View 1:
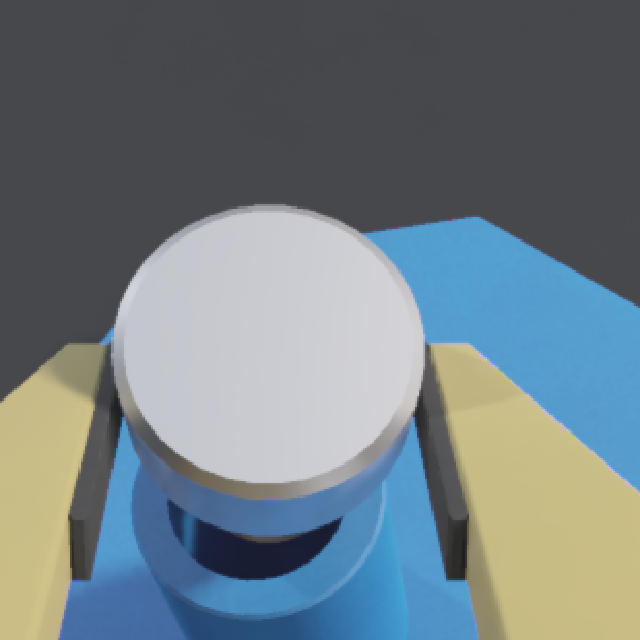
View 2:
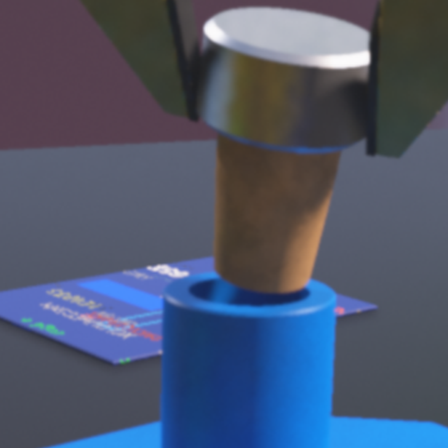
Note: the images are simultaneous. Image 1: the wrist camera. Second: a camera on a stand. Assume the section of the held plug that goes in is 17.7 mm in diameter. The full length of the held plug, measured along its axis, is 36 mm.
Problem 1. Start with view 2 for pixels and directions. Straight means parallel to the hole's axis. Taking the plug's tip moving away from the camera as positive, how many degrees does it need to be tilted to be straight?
-10°
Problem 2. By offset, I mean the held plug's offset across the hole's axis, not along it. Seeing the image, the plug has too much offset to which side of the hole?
The right
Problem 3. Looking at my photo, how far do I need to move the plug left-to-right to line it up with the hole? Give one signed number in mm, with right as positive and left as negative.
-2 mm
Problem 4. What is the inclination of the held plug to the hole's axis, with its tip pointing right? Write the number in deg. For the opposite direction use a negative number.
-6
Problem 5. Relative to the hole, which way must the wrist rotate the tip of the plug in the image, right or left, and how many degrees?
Right, 6 degrees
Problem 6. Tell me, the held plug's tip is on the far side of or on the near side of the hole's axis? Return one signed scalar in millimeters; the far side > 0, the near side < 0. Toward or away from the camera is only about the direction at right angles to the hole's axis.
+1
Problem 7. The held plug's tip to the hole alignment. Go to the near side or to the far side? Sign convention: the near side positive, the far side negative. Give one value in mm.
+1
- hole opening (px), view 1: (257, 493)
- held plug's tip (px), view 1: (268, 470)
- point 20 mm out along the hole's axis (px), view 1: (226, 402)
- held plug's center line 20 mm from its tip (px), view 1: (268, 407)
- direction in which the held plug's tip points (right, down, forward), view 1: [0.00, 0.41, 0.91]
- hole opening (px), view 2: (249, 290)
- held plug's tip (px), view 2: (261, 271)
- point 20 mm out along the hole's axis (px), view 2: (253, 157)
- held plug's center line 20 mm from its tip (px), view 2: (279, 144)
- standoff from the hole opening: 3 mm
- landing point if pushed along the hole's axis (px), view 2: (260, 289)
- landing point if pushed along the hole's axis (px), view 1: (271, 481)
